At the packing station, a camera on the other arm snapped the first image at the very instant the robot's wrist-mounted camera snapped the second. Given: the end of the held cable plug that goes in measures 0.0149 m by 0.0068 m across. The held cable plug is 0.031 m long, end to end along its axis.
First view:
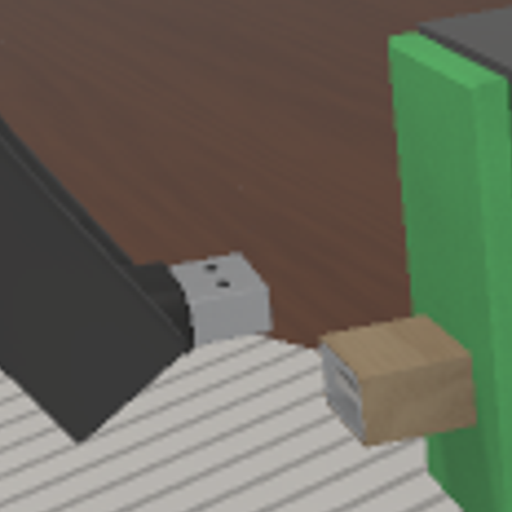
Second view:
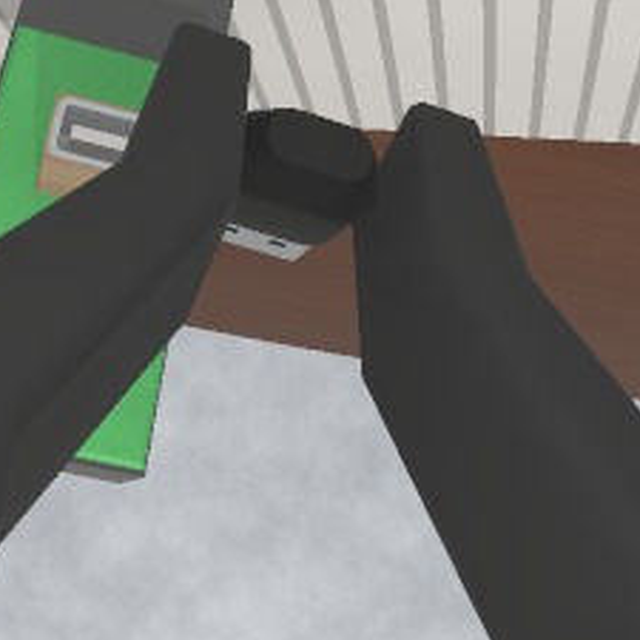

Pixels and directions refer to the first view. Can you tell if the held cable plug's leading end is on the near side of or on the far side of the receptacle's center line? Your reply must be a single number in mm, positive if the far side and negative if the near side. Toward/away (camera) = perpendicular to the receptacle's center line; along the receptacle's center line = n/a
15.5
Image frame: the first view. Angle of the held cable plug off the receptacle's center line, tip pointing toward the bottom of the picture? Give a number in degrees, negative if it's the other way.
0
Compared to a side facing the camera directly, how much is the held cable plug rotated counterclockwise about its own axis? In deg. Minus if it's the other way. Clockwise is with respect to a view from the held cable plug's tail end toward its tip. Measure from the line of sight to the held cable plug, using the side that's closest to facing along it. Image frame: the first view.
-22
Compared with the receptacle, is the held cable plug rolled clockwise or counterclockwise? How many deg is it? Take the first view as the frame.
clockwise, 4°
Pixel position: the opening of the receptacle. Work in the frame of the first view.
x=342, y=390
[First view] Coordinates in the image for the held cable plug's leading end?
x=256, y=291
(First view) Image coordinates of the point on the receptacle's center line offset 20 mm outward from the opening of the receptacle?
x=196, y=420
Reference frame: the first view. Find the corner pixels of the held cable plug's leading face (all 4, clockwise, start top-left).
x=240, y=251, x=268, y=286, x=273, y=332, x=245, y=295
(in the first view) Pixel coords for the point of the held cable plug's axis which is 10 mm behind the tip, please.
x=187, y=304
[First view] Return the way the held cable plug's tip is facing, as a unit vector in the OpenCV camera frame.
[0.97, -0.19, 0.16]
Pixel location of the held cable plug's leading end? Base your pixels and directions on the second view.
x=248, y=223
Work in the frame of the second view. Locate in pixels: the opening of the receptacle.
x=113, y=139
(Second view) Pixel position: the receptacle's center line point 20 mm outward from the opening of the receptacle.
x=135, y=82
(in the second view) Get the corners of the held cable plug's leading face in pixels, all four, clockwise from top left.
x=201, y=184, x=304, y=216, x=294, y=262, x=189, y=230
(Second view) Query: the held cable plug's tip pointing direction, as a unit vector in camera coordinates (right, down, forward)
[-0.31, 0.38, 0.87]
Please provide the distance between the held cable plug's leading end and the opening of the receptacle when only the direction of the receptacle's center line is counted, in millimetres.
5.4 mm
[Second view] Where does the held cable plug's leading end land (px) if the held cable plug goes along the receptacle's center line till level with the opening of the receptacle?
x=238, y=234
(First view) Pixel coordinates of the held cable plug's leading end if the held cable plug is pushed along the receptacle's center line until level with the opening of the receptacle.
x=293, y=284
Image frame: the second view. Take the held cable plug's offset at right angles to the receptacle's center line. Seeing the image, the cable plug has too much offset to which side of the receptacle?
The right
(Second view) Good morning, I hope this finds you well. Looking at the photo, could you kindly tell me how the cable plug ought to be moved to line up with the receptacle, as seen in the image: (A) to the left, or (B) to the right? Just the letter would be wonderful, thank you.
A
